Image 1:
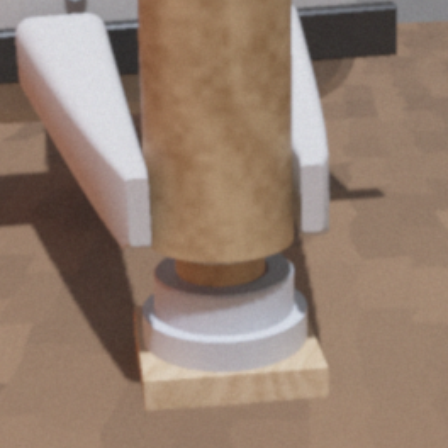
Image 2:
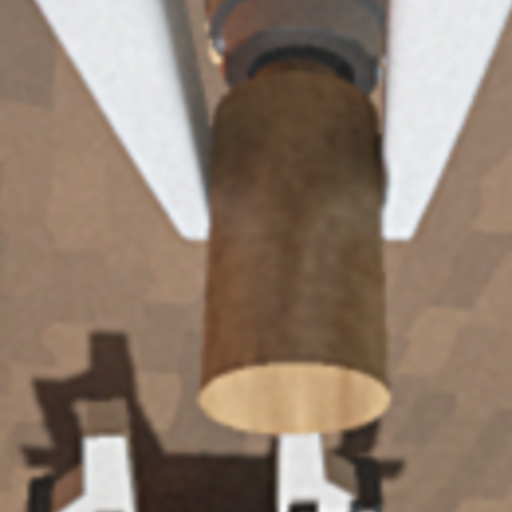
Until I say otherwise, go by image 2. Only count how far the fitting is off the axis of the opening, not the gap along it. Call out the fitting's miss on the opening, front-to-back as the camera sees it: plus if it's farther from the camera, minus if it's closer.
+3 mm
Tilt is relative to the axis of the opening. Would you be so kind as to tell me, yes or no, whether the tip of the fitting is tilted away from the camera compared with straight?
Yes
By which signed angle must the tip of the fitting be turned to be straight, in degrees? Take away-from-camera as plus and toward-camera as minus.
-3°
